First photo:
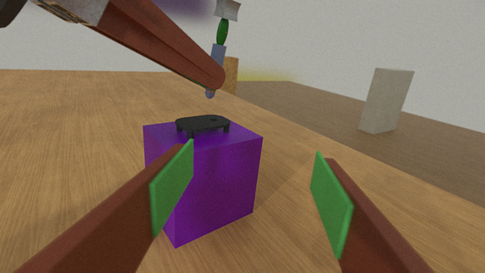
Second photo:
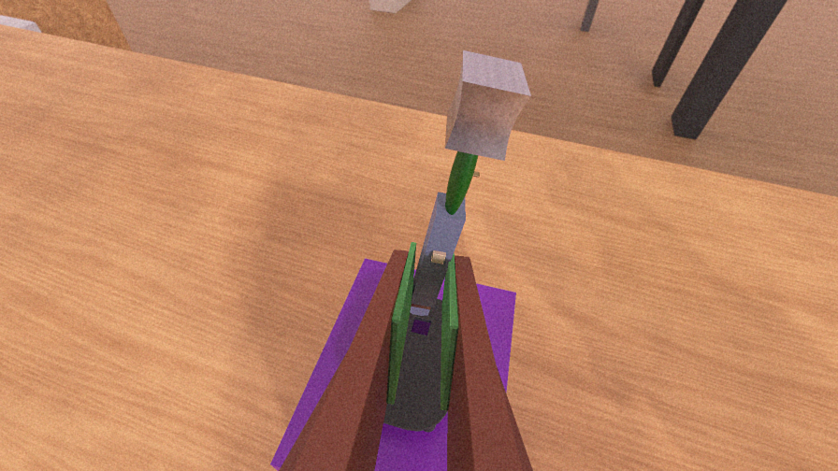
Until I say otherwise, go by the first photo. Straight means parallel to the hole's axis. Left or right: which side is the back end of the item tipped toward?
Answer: Right

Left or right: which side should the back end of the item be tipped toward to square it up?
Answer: Left

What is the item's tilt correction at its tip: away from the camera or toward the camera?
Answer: The tip needs 4° toward the camera.

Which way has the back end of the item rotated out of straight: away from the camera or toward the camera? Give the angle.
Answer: Toward the camera, 4°

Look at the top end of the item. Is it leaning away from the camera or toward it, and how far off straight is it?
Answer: Toward the camera, 4 degrees

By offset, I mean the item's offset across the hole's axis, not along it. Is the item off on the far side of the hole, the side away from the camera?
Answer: No

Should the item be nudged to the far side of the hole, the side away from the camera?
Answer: Yes

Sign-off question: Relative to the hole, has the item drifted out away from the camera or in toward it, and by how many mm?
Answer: In toward the camera, 3.1 mm

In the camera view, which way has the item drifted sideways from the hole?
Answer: To the left
